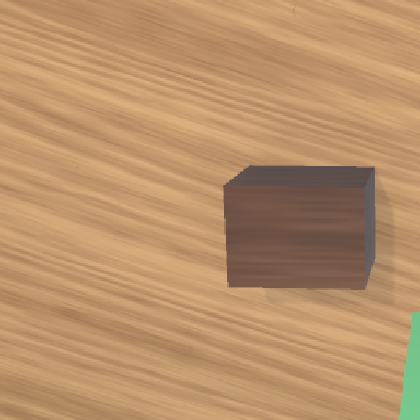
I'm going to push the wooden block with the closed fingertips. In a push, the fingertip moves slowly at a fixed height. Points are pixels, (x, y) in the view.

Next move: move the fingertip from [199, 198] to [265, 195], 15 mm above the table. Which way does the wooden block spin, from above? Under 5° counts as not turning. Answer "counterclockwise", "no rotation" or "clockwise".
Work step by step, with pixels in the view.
In the view, it goes mostly right.
The center of mass is at [304, 224].
The push's line passes above the center of mass.
Pushing right, above the center of mass, turns it clockwise.
Answer: clockwise
